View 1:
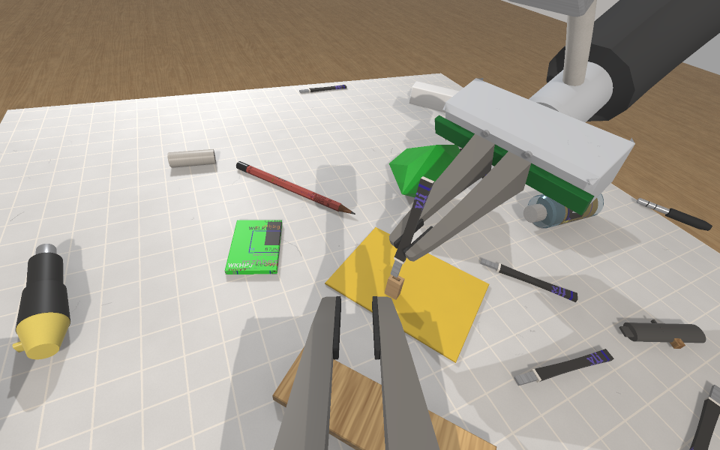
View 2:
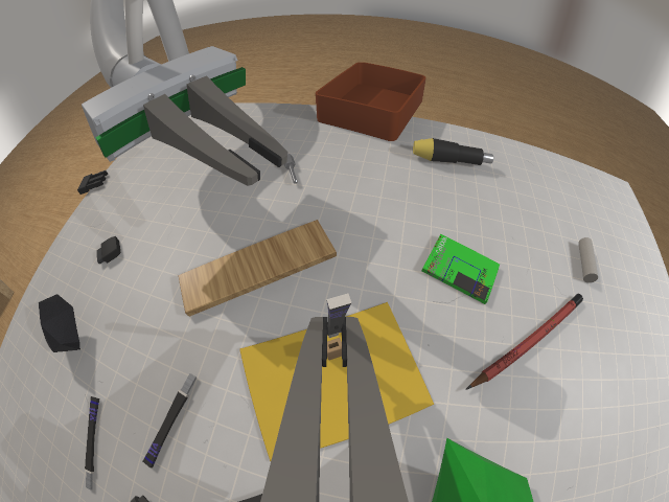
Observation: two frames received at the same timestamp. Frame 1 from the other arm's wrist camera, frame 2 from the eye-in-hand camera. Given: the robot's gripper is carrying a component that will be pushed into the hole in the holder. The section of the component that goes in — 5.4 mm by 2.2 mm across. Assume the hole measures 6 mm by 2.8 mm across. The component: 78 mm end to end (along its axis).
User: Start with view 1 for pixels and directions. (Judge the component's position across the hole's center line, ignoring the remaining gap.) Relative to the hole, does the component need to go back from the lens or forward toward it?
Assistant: Back from the lens, 3.5 mm.
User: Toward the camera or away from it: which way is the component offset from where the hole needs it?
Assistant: Toward
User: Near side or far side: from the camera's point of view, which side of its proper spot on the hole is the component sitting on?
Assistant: Near side
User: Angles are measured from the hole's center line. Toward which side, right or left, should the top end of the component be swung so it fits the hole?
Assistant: left
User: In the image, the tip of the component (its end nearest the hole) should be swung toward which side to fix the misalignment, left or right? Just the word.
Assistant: right
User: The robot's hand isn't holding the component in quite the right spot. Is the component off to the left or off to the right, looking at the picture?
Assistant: It's off to the left.
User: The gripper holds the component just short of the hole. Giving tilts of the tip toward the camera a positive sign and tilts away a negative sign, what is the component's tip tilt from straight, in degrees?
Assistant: +10°
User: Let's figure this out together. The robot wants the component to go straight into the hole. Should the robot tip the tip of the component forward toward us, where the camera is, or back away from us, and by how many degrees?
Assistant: Back away from us, 10 degrees.
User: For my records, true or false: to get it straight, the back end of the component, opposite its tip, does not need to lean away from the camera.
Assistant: True
